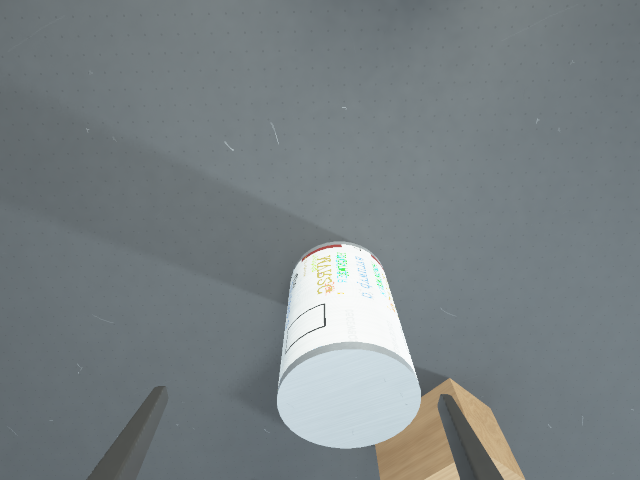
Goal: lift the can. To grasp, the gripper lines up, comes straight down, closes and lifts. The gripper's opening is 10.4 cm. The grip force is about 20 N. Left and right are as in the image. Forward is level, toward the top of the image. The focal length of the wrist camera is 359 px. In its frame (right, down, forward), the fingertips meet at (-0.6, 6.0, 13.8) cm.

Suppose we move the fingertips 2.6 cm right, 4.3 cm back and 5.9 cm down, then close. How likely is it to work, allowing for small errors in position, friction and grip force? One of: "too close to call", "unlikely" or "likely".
likely

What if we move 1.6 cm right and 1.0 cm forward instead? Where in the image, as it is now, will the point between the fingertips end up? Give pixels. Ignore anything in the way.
(347, 377)

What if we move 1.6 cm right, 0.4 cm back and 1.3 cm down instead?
(344, 377)

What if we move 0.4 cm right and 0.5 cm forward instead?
(316, 387)

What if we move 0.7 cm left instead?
(286, 396)

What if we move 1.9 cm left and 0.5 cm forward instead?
(254, 388)

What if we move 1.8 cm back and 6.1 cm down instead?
(308, 326)

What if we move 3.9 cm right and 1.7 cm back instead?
(402, 424)

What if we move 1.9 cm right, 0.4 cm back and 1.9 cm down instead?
(350, 366)
